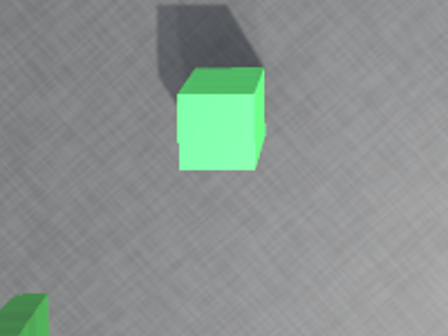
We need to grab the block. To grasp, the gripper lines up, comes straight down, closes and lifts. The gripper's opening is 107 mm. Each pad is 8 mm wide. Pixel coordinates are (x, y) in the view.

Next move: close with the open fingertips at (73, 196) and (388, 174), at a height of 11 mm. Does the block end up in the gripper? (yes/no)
no
